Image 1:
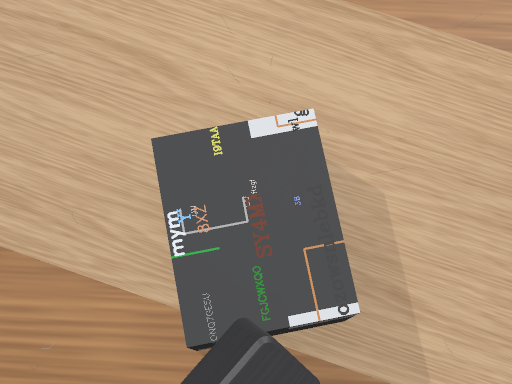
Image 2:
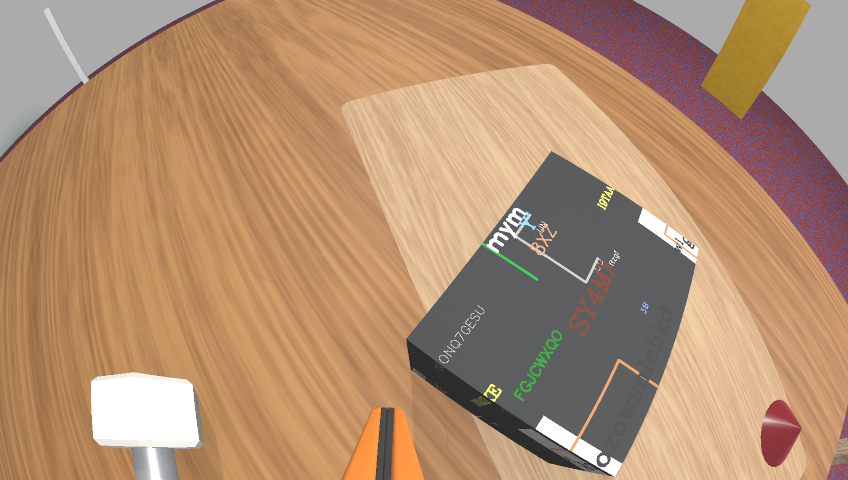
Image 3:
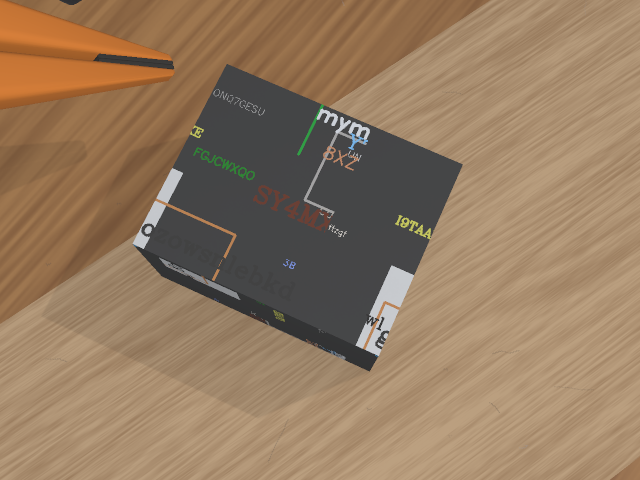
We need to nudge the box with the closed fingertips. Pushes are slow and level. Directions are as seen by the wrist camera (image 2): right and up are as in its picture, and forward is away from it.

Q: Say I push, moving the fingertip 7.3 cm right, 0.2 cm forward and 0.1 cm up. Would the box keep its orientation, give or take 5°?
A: No

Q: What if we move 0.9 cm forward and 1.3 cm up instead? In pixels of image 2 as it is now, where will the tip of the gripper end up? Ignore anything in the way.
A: (389, 367)

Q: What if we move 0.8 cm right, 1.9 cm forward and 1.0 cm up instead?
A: (414, 364)

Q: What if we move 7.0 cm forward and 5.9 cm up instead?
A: (400, 235)

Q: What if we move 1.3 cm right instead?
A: (426, 413)
